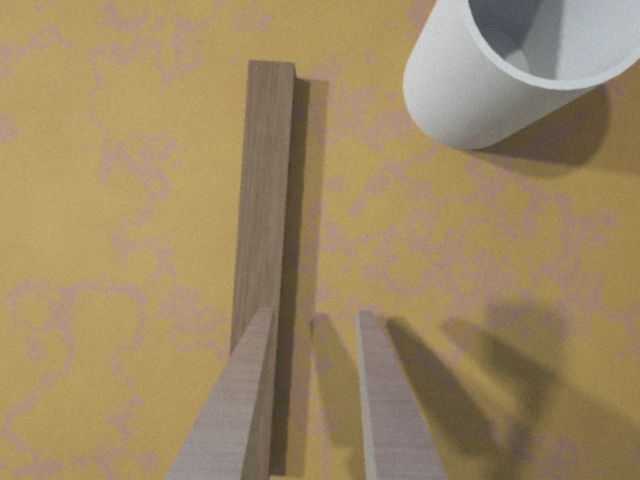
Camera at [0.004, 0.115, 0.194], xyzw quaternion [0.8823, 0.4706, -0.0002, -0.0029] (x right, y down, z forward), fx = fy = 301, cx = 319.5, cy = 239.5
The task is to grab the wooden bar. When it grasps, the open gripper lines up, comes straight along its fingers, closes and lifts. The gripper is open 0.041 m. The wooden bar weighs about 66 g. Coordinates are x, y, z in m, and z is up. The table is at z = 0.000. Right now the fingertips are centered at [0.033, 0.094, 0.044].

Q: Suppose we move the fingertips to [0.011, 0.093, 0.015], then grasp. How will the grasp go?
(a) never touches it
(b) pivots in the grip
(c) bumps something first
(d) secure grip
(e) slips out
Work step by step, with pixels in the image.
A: Open fingertips: [260, 271] and [329, 273]
Their height above the table: 0.015 m
Way in: a finger hits the wooden bar at [259, 281].
Answer: c
